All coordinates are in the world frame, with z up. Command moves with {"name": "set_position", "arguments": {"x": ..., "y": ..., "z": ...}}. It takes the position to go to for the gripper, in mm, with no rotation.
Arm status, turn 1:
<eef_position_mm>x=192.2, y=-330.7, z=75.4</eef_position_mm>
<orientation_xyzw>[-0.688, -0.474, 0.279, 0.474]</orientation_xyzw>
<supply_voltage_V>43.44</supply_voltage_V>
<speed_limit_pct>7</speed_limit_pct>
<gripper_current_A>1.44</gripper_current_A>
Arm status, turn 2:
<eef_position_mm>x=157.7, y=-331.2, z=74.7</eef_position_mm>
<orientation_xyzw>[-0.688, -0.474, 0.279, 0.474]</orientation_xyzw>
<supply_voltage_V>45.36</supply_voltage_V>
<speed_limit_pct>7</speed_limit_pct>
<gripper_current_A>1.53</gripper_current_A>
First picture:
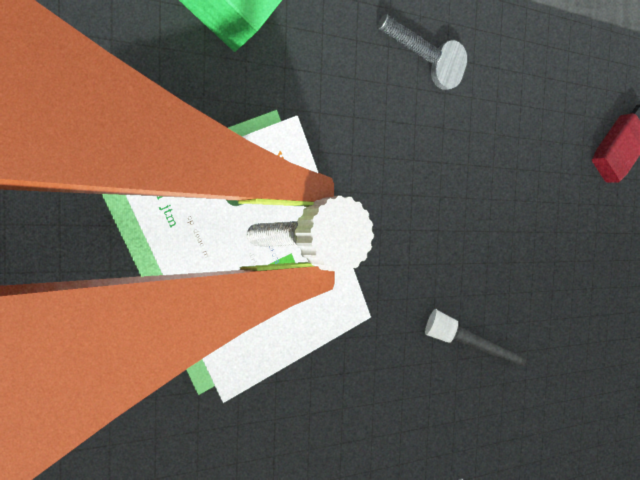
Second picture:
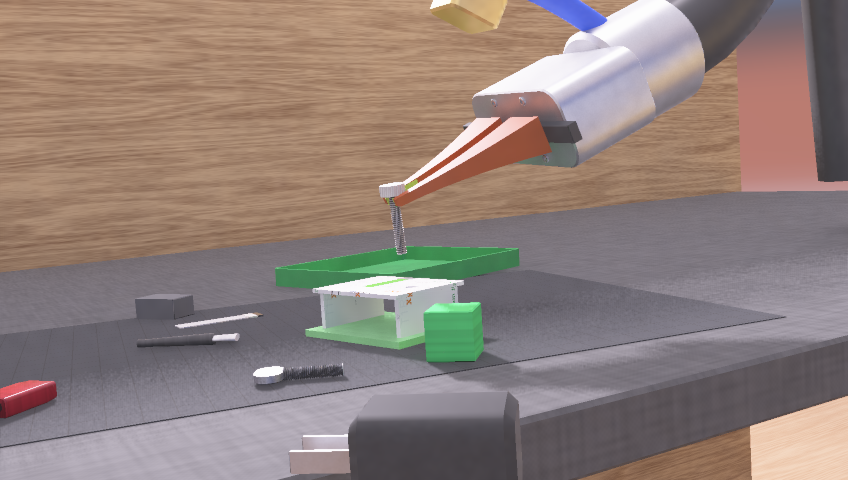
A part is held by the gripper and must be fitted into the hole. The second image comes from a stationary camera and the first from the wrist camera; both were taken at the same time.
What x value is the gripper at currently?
157.7
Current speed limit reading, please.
7%
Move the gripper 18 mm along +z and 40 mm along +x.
{"name": "set_position", "arguments": {"x": 197.7, "y": -331.2, "z": 92.7}}
